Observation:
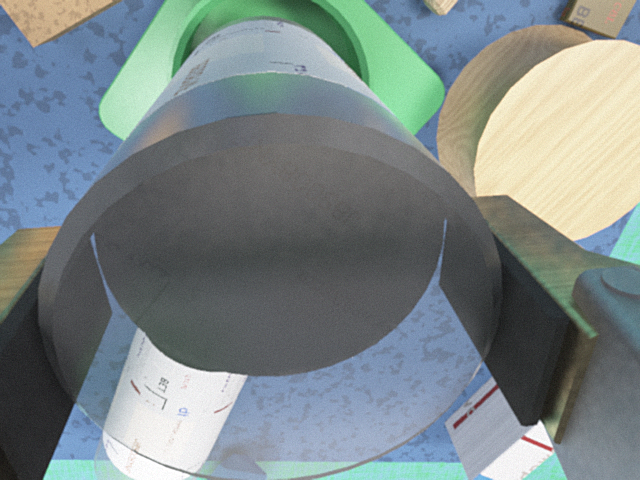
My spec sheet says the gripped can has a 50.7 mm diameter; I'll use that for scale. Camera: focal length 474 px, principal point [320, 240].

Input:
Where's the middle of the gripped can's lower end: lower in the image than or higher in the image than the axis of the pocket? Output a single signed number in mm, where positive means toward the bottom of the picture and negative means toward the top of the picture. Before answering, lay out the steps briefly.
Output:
Leading end at [266, 107], pocket at [273, 93]
Gap along the axis ≈ 4.5 mm
Pushed straight in, it lands at [266, 103]
Its miss has a component of 10.3 px toward the bottom of the picture
Scale that way ≈ 3.29 px/mm
Offset = 10.3 / 3.29 = 3.1 mm
=> 3.1
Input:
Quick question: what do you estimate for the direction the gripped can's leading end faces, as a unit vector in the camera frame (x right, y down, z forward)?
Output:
[-0.12, -0.49, 0.86]
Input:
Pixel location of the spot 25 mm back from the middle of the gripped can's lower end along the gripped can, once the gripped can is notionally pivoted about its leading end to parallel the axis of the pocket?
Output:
[268, 131]
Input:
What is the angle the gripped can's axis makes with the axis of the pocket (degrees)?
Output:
0
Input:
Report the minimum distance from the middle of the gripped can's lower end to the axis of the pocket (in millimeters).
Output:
3.9
